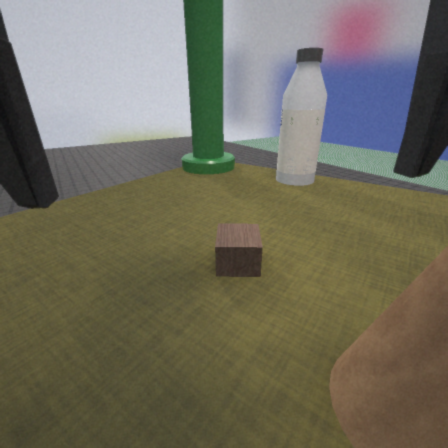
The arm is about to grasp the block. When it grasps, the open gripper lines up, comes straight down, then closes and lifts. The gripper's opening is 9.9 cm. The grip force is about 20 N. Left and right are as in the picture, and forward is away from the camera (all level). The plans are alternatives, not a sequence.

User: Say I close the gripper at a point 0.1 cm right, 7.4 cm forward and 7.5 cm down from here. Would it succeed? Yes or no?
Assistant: Yes

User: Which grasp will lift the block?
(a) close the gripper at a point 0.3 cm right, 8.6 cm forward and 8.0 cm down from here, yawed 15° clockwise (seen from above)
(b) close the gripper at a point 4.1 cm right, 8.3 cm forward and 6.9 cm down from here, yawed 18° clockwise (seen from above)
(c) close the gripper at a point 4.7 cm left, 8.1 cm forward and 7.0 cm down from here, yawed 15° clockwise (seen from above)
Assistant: (a)

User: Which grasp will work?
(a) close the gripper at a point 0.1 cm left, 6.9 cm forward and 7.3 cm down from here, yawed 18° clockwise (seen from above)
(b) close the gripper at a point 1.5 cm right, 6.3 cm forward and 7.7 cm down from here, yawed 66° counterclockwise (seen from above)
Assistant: (a)
